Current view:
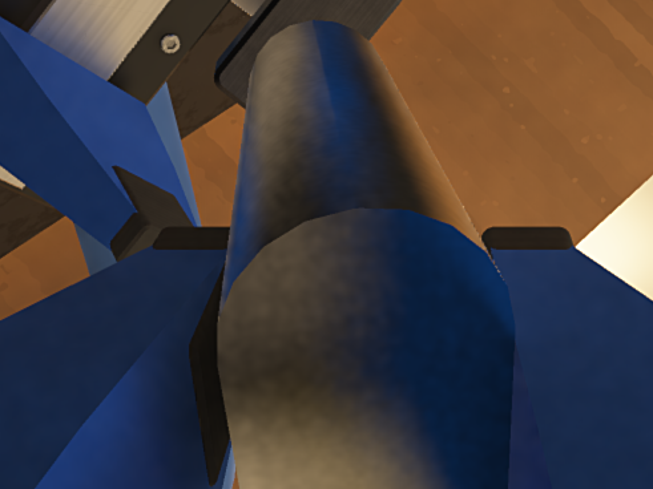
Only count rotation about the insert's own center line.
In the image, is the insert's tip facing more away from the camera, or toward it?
away

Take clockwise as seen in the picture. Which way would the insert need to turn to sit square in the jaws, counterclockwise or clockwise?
clockwise
